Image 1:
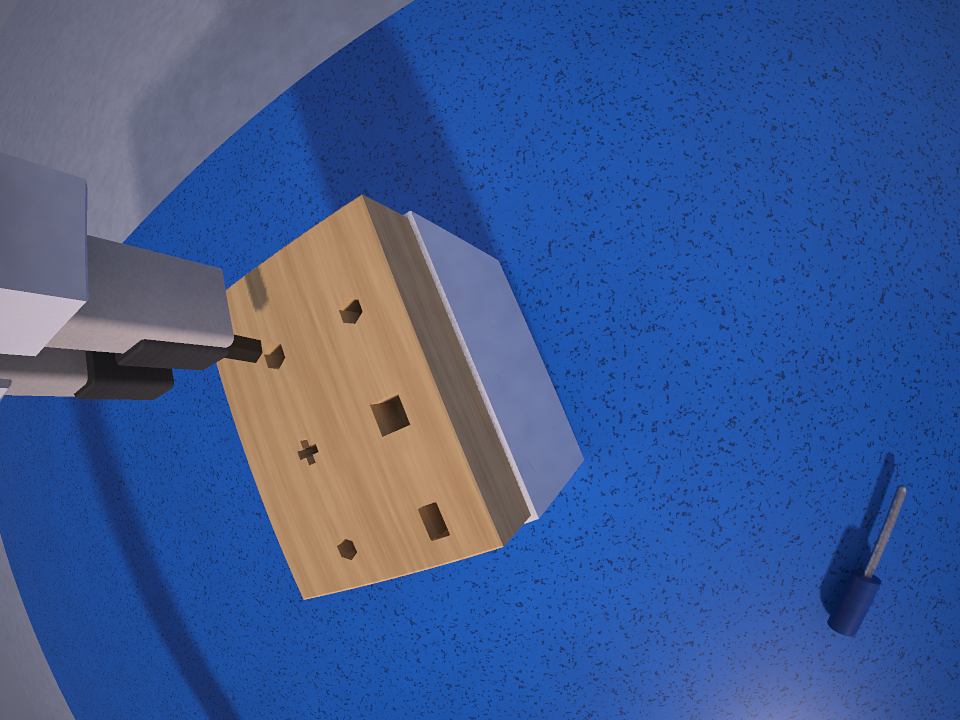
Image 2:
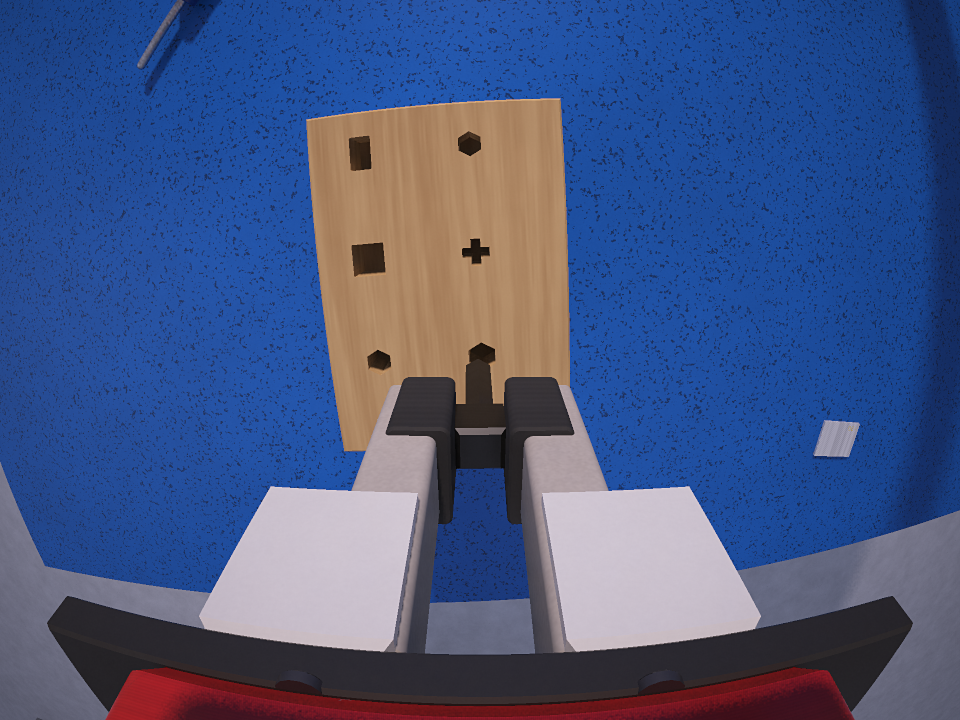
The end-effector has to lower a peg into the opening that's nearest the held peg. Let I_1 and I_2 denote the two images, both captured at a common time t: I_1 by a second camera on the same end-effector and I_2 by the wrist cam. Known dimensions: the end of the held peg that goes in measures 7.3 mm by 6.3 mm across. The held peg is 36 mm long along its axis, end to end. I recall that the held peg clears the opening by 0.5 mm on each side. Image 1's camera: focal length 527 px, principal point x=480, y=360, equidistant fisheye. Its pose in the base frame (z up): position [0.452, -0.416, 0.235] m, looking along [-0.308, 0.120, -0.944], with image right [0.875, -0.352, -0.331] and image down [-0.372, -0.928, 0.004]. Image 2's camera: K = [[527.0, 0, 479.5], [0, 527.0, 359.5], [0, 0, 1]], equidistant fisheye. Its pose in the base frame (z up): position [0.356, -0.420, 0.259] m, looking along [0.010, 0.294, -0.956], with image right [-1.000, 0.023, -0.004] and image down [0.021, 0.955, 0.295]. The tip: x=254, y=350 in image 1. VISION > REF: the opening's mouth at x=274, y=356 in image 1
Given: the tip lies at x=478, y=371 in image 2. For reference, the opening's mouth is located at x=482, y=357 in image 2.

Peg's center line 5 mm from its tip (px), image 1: x=240, y=348
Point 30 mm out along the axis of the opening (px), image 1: x=195, y=355
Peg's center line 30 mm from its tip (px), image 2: x=479, y=435
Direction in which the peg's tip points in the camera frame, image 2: [-0.02, -0.43, 0.90]
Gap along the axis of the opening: 9.2 mm
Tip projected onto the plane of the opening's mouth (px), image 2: x=478, y=360
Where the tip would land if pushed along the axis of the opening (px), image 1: x=276, y=351
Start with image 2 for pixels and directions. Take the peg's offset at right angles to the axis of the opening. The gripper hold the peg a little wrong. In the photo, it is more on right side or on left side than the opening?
Left side
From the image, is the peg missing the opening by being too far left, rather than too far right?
Yes
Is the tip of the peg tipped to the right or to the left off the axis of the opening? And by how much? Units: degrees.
Left, 1°
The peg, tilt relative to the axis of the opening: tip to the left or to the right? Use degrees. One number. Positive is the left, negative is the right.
1
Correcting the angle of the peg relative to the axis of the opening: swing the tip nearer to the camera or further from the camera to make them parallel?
Further
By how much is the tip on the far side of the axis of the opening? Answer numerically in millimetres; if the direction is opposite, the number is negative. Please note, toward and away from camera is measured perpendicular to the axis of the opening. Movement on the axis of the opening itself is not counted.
1.1
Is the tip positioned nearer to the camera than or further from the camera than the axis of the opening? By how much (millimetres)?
Further, 1.1 mm
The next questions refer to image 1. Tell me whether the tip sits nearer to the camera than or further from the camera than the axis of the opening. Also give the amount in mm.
Nearer, 0.6 mm
